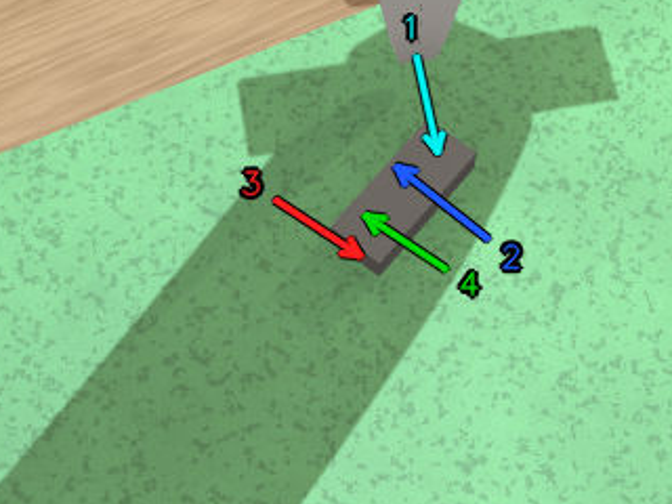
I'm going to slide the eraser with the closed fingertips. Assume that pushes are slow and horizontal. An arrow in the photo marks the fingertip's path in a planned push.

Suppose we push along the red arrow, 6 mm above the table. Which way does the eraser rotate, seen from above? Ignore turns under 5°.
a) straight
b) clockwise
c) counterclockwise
c

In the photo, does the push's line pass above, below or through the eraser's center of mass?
Below it

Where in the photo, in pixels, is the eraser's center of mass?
(403, 196)

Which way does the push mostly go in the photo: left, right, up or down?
right

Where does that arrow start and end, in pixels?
From (276, 200) to (360, 255)
